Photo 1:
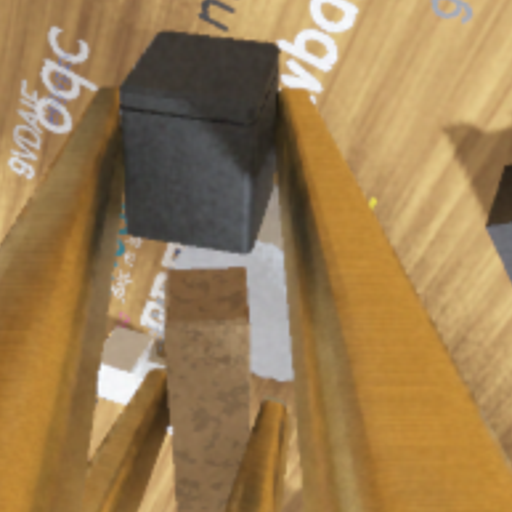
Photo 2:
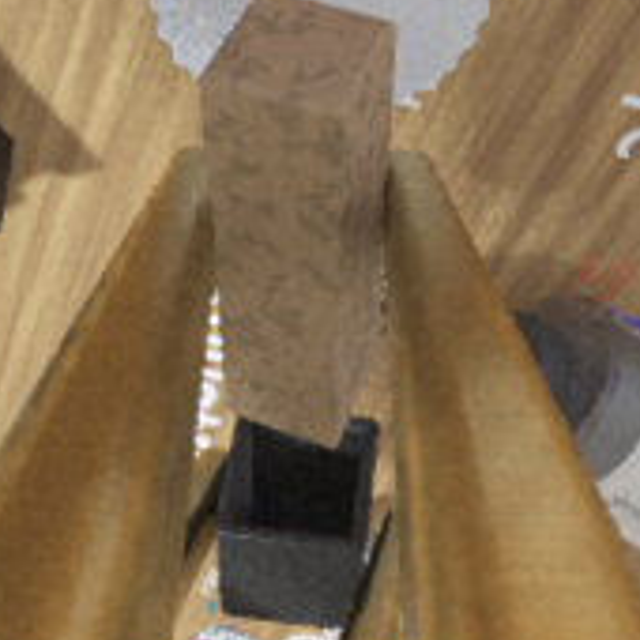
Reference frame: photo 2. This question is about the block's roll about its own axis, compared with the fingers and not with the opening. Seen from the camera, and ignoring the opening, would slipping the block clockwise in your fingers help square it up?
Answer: No
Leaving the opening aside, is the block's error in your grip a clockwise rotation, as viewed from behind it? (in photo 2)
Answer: Yes
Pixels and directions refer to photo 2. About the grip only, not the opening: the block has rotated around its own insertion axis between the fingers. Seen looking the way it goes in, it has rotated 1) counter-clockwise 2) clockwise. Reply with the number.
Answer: 2
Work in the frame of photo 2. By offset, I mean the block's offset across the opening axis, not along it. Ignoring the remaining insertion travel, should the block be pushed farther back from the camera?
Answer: No.
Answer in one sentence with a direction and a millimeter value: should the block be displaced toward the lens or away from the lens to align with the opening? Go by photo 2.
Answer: It should be displaced 2 mm toward the lens.
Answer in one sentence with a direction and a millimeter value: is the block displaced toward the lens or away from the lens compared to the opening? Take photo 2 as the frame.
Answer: It is displaced 2 mm away from the lens.
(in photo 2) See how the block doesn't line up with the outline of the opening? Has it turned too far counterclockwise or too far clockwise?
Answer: clockwise
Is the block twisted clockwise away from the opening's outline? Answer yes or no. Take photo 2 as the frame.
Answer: Yes
